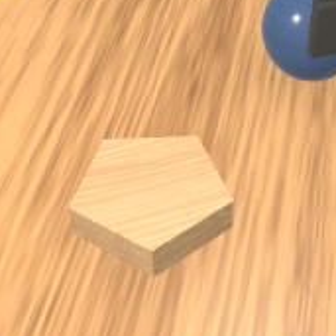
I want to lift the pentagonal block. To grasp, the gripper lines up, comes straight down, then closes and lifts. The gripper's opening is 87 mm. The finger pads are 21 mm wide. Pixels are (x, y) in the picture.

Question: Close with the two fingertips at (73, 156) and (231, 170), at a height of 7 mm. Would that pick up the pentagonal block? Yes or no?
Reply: Yes
